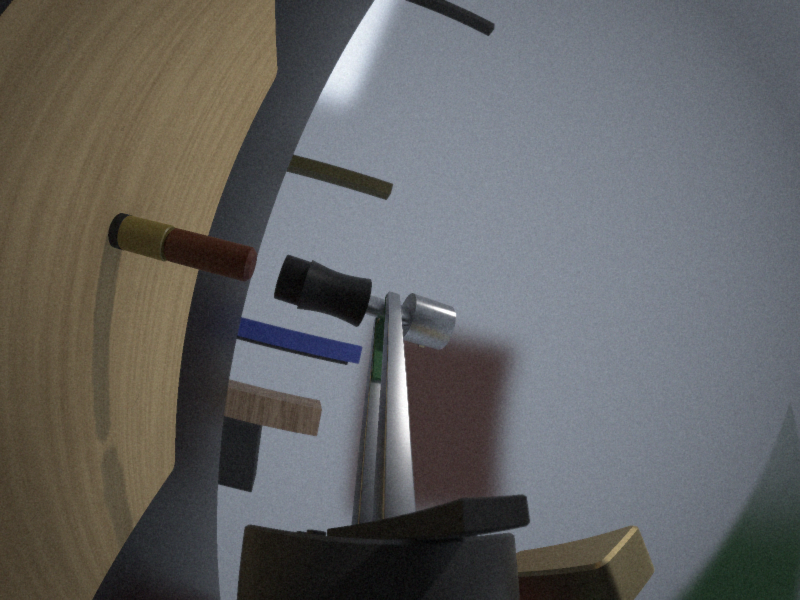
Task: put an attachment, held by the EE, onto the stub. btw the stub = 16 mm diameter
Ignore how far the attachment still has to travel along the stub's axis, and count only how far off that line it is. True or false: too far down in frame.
True
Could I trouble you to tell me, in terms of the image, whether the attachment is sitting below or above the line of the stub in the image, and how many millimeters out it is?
Below, 1.5 mm
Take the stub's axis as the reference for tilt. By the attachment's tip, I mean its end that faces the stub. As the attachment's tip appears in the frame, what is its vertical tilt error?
Tip tilted up
